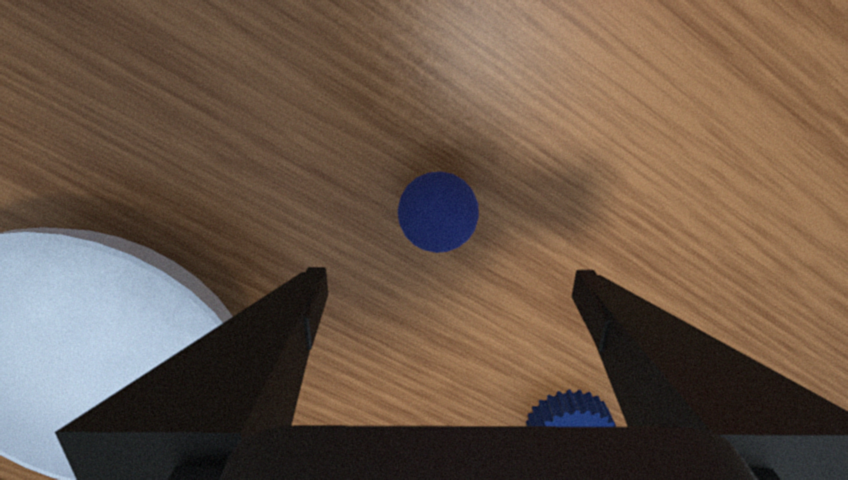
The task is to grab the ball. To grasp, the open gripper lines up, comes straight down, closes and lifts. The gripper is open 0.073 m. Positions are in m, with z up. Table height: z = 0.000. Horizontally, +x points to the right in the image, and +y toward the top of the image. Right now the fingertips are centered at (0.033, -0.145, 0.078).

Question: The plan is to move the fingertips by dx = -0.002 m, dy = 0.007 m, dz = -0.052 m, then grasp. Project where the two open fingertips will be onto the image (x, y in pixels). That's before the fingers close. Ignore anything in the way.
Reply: (344, 193) and (532, 196)

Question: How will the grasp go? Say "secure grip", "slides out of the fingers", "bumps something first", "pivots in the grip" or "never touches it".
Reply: slides out of the fingers

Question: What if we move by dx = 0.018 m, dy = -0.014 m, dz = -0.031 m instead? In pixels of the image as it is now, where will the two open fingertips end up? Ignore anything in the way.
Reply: (393, 269) and (591, 271)

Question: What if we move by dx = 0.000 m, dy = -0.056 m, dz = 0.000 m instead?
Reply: (342, 419) and (550, 420)

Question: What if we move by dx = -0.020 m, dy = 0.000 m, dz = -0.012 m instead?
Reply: (271, 261) and (499, 263)

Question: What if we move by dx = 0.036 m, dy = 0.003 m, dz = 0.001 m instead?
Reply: (449, 274) and (697, 276)
